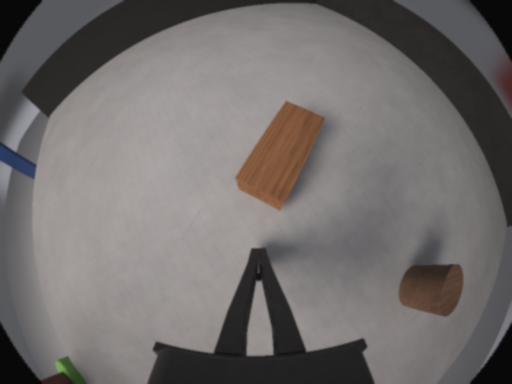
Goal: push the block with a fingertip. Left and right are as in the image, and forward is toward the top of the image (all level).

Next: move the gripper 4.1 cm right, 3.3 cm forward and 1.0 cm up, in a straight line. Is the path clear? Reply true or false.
true

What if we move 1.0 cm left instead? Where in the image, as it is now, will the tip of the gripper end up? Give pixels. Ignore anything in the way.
[245, 257]

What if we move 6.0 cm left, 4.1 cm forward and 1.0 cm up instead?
[185, 204]
